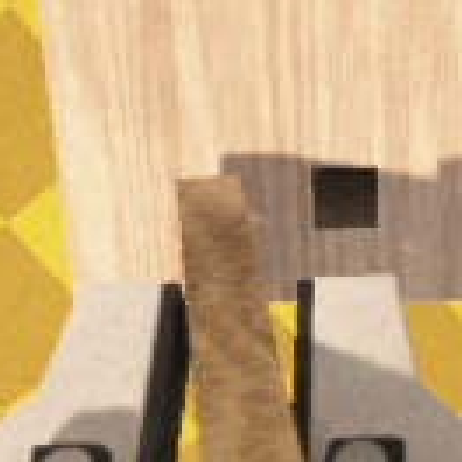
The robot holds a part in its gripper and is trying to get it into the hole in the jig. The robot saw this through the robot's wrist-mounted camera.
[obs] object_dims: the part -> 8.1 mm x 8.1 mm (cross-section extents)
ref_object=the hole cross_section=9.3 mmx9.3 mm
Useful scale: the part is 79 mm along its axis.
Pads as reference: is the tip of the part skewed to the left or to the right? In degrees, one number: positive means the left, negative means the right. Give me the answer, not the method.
11

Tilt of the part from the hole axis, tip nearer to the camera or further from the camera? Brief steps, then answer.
Tip at [210, 203]
50 mm back along its center line: [241, 414]
If it were straight, that would be at [142, 365]
The difference has a component of 34.5 px further from the camera
At about 9.74 px/mm, that's 34.5 / 9.74 = 3.5 mm
Its tail end leans asin(3.5 / 50) = 4° that way, so its tip points nearer to the camera
=> Nearer

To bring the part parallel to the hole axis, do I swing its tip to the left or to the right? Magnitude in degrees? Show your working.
Tip at [210, 203]
50 mm back along its center line: [241, 414]
If it were straight, that would be at [142, 365]
The difference has a component of 105.9 px to the right
At about 11.06 px/mm, that's 105.9 / 11.06 = 9.6 mm
Its tail end leans asin(9.6 / 50) = 11° that way, so its tip points to the left
=> Right, 11°
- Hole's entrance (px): [345, 197]
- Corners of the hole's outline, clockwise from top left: [311, 166], [377, 165], [378, 228], [313, 228]
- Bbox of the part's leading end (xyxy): [180, 176, 238, 230]
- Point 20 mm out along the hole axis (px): [344, 242]
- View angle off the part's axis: 23°
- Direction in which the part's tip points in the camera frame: [-0.21, -0.46, 0.86]
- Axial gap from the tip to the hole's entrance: 10.3 mm
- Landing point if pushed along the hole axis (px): [218, 182]
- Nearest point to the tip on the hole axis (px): [344, 219]
